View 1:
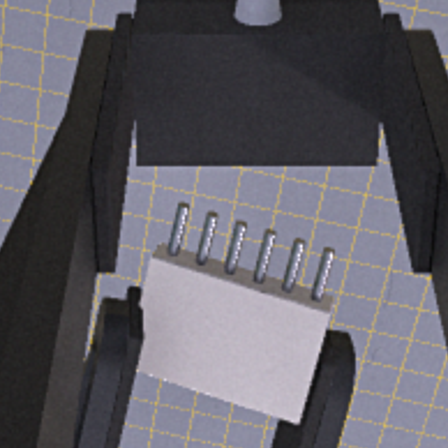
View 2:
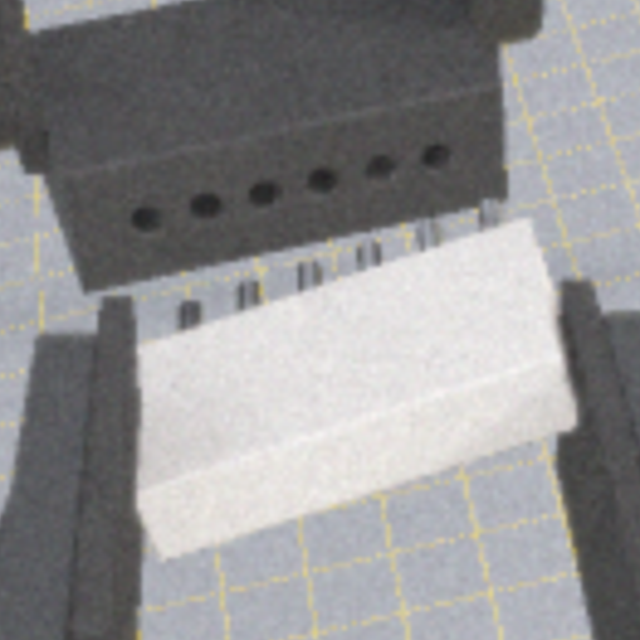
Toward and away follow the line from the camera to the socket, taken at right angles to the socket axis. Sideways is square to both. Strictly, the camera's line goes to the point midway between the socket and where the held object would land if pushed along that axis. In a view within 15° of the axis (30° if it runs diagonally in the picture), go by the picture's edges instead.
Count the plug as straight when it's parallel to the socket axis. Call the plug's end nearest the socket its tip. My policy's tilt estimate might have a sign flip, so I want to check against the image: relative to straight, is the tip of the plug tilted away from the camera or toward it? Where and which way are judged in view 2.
The tip is tilted away from the camera.

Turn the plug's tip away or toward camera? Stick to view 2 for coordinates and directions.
toward

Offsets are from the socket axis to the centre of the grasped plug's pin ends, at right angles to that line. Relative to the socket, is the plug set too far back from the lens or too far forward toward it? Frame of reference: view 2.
Too far forward toward the lens, 2.3 mm.

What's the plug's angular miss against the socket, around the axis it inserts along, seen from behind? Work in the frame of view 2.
14 degrees counterclockwise

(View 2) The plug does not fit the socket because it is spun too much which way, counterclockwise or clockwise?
counterclockwise

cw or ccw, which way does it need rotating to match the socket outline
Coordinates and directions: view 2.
cw

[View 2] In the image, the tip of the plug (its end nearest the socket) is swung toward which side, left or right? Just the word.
right

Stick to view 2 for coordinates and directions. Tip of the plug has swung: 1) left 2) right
2

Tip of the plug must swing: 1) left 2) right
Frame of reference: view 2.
1

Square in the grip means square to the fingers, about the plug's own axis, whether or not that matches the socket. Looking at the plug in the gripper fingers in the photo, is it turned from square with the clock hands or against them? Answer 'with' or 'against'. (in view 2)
against
